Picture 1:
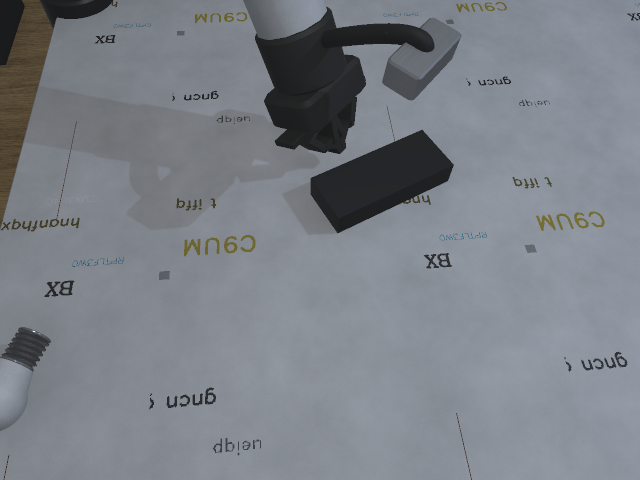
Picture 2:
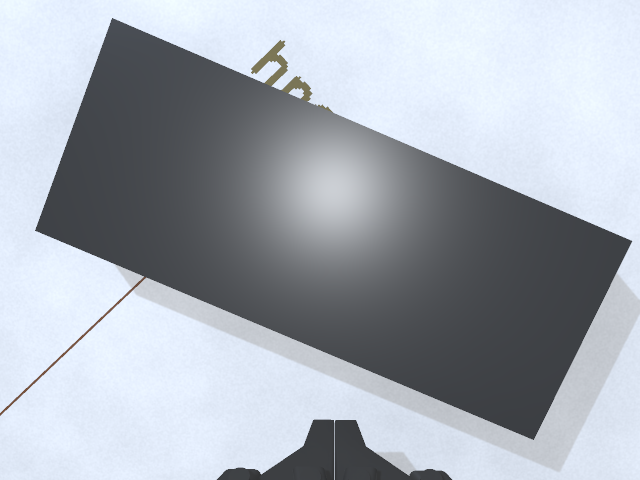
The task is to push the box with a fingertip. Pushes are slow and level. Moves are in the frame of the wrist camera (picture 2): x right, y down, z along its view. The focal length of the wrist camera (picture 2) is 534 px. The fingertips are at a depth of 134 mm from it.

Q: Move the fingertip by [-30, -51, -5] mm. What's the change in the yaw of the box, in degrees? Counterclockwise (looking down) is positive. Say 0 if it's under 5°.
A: -16

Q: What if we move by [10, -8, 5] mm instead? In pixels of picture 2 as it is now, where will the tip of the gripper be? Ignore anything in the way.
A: [373, 409]

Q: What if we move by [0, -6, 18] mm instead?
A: [333, 400]
